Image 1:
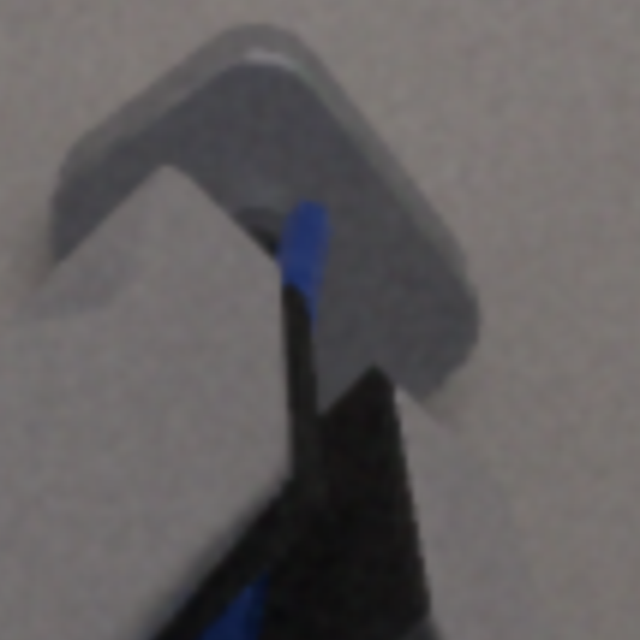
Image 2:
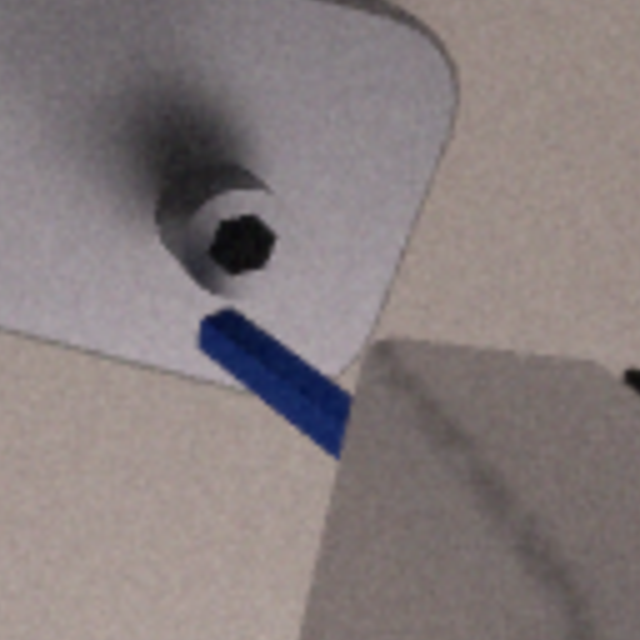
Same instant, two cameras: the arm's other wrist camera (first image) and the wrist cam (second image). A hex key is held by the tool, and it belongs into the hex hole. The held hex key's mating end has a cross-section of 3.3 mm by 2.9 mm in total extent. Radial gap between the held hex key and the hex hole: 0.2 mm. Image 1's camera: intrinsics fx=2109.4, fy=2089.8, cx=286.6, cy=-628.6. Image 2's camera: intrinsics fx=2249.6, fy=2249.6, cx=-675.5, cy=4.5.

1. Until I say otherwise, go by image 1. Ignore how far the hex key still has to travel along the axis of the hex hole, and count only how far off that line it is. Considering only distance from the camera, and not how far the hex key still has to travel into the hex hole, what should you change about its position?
Move it farther from the camera

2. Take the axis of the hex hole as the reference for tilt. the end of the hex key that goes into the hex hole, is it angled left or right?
right

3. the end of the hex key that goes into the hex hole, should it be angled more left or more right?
left

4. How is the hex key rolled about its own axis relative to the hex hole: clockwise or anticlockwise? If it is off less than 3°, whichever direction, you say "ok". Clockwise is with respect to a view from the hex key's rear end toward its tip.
anticlockwise
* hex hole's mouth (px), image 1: [256, 249]
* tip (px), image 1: [309, 221]
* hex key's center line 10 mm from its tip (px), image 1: [298, 273]
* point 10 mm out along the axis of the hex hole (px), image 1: [258, 311]
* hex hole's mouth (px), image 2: [242, 244]
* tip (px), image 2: [223, 333]
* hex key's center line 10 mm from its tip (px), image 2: [312, 402]
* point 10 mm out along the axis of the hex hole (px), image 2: [308, 310]
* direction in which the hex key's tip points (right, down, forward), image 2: [-0.05, -0.20, 0.98]
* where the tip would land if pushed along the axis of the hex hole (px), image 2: [213, 322]
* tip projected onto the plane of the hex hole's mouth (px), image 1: [308, 211]

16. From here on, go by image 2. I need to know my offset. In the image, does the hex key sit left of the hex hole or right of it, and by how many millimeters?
Left of it, 1.2 mm

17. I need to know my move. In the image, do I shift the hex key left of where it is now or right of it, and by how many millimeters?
Right of it, 1.2 mm
